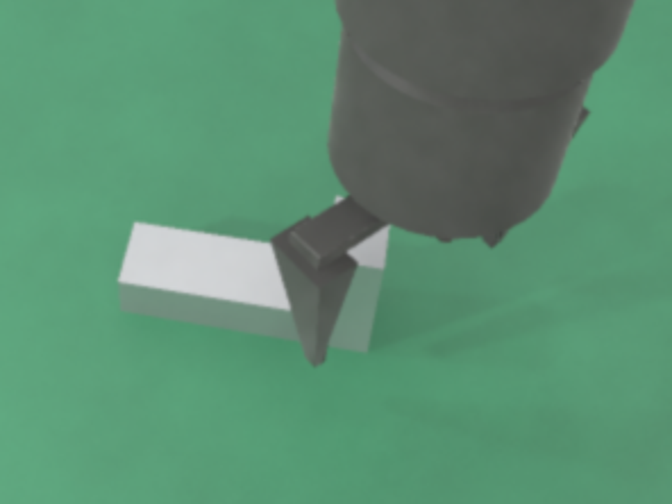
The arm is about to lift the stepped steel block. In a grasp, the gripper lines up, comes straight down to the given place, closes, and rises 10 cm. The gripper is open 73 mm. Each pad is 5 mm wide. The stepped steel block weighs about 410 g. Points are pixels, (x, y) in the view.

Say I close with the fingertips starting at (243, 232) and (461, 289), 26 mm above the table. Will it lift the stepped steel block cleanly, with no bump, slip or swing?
Yes
